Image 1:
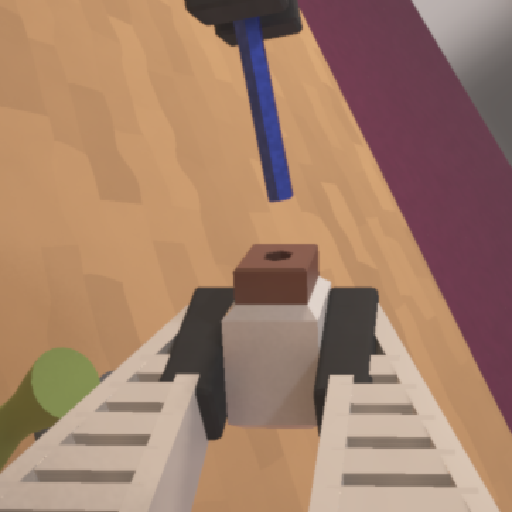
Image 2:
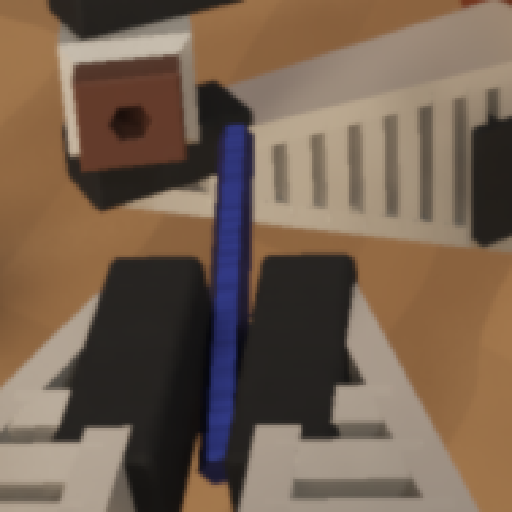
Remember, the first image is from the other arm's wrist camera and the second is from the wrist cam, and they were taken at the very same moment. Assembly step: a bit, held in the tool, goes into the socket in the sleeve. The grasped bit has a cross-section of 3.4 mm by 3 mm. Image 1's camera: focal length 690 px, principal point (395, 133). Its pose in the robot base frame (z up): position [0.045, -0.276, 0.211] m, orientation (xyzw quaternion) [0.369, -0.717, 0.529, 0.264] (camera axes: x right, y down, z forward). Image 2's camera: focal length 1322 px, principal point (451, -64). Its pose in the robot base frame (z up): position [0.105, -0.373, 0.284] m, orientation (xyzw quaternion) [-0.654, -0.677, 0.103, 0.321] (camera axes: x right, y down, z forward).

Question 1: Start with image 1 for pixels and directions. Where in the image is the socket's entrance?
(277, 255)
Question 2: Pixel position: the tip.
(281, 199)
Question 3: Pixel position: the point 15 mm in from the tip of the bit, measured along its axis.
(258, 83)
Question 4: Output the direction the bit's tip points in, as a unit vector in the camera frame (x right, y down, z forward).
[0.18, 0.98, 0.05]
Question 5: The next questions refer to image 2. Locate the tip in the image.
(237, 136)
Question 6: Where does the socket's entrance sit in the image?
(130, 123)
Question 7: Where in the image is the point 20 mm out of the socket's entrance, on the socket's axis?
(132, 226)
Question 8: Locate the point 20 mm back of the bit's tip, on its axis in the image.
(230, 286)
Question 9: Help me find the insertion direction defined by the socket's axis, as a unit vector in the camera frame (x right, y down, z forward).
[-0.23, -0.33, 0.92]
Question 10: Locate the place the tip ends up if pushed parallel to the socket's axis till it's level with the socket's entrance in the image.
(228, 86)
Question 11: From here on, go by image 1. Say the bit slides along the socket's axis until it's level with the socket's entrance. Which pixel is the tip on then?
(285, 282)
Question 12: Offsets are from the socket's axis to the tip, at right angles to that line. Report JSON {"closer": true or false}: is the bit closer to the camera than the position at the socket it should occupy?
{"closer": true}
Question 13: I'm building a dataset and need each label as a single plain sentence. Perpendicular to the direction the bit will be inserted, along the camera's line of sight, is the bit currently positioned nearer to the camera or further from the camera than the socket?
It is positioned nearer to the camera.
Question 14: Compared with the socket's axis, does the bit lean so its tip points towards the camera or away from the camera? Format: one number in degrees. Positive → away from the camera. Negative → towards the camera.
-8.7
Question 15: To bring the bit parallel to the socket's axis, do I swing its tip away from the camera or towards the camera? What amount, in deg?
8.7 deg away
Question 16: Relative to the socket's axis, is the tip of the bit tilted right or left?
right
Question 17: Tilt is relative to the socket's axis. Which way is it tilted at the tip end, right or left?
right
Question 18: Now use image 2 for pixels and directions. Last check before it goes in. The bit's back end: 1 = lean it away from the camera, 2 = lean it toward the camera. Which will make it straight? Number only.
2
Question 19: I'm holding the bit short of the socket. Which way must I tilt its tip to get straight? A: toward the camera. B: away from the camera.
B
